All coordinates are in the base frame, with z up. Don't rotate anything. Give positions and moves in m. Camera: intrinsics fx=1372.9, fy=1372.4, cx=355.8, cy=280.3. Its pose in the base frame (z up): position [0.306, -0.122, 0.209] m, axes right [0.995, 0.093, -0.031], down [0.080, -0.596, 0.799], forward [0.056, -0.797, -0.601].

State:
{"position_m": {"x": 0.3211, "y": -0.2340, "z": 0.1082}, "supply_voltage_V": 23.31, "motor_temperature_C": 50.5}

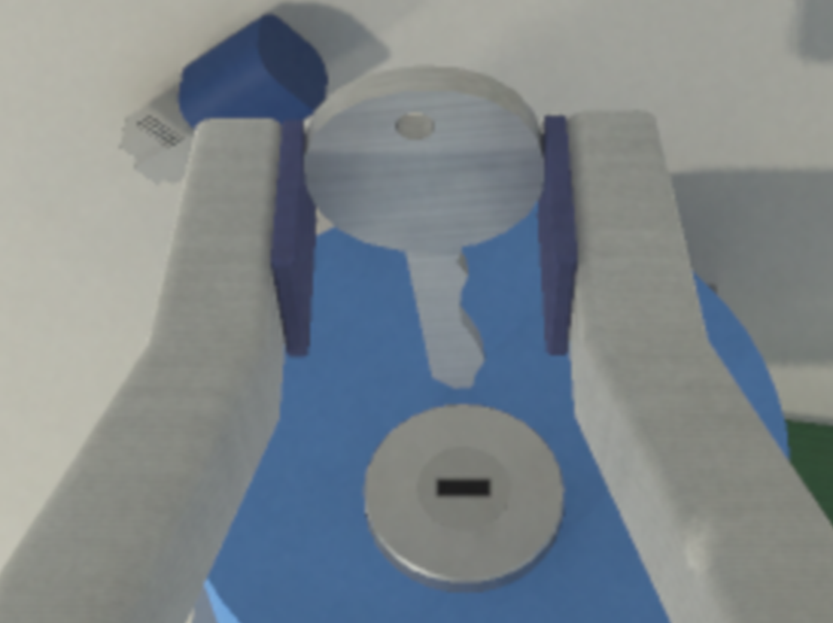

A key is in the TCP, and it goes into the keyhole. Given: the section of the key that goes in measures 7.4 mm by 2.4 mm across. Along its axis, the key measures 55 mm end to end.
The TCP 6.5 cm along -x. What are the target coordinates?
{"x": 0.2561, "y": -0.2340, "z": 0.1082}
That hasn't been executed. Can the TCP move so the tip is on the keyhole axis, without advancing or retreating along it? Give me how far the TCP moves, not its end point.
{"x": 0.0001, "y": 0.0000, "z": 0.0026}
